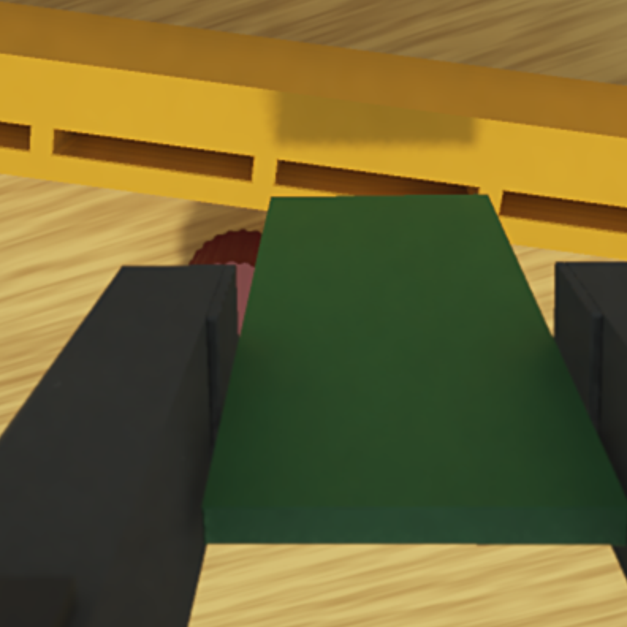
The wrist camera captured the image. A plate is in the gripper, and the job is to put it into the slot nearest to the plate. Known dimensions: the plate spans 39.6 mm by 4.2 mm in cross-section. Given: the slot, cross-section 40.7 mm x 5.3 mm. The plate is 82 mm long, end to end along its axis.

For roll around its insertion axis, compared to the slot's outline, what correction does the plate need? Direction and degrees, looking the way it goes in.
Clockwise 8.5°
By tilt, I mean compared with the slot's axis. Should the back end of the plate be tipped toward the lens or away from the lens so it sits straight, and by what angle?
Toward the lens, 1.6°
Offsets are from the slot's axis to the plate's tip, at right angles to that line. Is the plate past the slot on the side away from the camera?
No
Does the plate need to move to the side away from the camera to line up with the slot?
Yes
